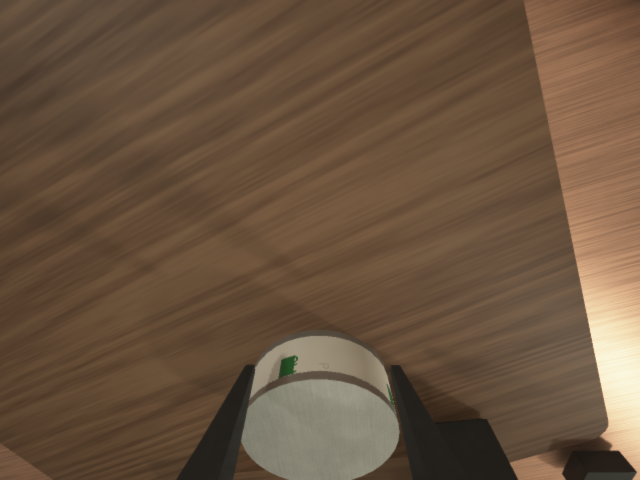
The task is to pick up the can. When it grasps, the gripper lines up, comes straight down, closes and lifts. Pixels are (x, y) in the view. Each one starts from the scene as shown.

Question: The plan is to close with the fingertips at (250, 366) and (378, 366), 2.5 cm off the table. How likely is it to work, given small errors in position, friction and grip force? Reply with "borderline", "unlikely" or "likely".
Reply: unlikely

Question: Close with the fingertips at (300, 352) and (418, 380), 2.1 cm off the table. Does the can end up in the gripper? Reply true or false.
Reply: false
